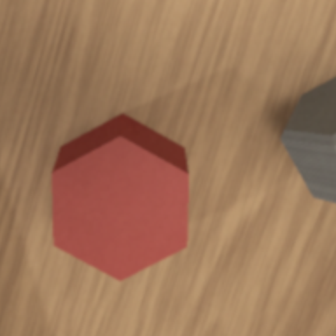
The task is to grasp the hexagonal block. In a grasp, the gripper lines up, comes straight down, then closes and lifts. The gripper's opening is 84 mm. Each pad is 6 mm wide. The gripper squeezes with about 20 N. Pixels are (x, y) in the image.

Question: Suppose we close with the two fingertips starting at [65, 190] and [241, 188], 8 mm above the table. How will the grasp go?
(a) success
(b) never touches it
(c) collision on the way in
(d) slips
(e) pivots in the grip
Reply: c
